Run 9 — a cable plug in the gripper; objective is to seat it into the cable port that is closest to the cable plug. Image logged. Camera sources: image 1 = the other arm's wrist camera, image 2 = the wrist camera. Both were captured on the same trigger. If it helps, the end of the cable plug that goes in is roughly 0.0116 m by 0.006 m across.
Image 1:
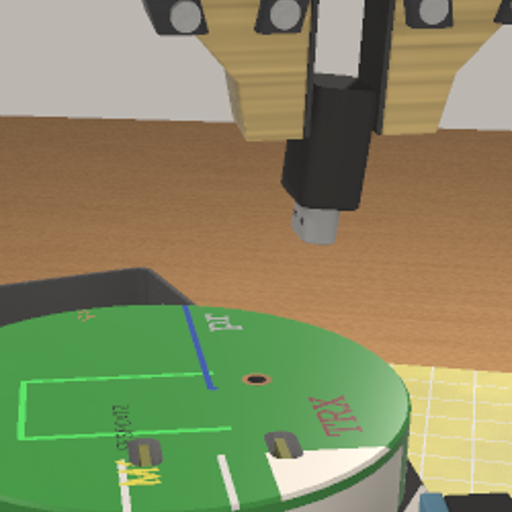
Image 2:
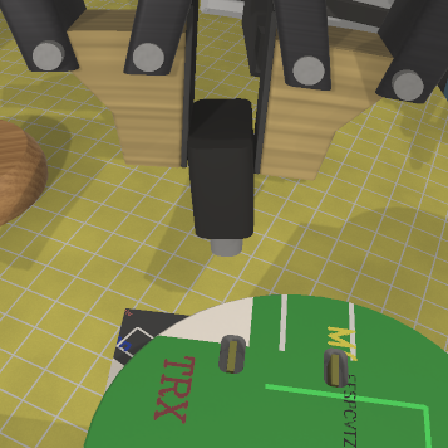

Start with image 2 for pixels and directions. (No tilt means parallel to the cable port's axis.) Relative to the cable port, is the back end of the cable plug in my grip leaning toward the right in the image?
No
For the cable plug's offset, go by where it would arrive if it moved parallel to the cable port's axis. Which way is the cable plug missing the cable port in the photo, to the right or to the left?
It's missing it to the left.
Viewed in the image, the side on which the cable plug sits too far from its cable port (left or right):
Left
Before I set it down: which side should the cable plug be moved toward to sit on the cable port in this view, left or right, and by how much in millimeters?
Right, 4.2 millimeters
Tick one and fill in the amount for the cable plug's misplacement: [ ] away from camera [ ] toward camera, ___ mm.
Toward camera, 1.6 mm
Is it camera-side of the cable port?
Yes.
